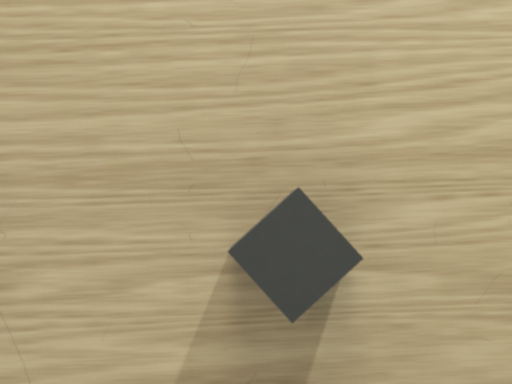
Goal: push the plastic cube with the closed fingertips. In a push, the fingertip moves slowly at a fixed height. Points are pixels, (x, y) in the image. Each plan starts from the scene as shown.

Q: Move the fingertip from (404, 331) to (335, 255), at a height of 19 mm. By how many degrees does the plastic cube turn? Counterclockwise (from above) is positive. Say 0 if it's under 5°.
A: 22

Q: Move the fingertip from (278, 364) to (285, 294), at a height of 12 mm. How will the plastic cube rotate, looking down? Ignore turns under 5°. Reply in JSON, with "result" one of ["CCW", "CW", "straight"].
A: {"result": "straight"}

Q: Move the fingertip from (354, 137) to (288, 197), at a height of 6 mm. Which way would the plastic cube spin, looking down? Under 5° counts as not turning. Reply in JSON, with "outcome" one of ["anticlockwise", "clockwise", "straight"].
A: {"outcome": "anticlockwise"}

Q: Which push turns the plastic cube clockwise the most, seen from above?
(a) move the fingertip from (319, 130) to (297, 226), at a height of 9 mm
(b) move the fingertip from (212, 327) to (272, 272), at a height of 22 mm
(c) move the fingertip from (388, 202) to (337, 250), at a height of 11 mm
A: (c)

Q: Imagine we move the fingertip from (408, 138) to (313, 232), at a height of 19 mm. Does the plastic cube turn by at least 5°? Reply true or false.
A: false
